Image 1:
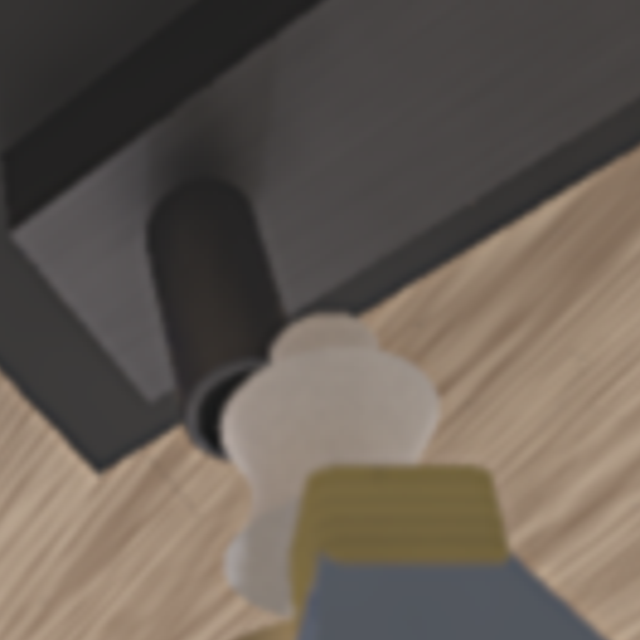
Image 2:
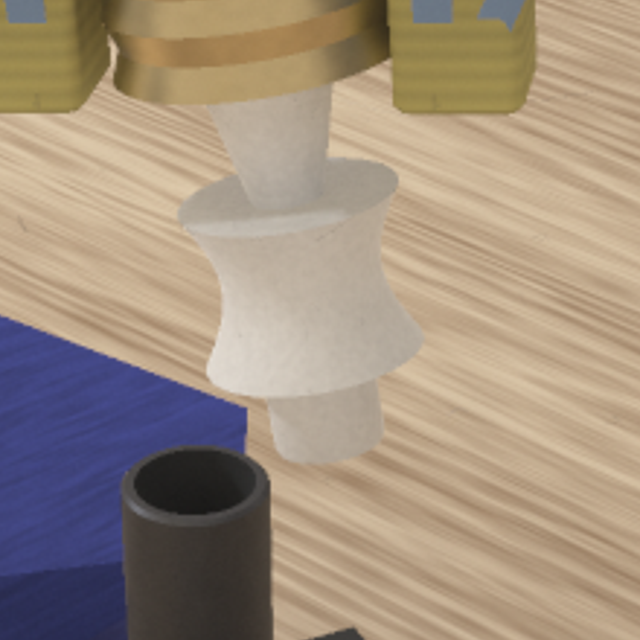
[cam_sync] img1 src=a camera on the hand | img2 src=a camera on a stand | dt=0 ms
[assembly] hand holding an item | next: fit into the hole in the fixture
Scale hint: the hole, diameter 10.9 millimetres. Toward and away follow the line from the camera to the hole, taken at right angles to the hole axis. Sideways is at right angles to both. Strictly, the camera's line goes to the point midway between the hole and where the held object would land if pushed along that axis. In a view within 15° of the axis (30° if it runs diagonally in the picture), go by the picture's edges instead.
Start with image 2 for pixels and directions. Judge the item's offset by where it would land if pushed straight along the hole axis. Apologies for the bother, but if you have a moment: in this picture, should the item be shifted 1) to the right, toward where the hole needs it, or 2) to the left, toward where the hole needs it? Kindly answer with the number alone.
2
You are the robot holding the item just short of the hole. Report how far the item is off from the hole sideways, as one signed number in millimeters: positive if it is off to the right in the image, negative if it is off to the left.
+11.8 mm
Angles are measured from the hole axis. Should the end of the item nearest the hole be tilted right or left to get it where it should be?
left
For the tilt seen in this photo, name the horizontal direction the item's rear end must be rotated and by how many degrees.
Right, 9°
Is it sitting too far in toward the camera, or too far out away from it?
Too far in toward the camera
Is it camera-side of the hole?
Yes.
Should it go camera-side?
No.
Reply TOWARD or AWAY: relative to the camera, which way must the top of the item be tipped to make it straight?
TOWARD
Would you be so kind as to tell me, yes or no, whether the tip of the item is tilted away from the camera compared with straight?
No
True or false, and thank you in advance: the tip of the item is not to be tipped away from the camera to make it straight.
False
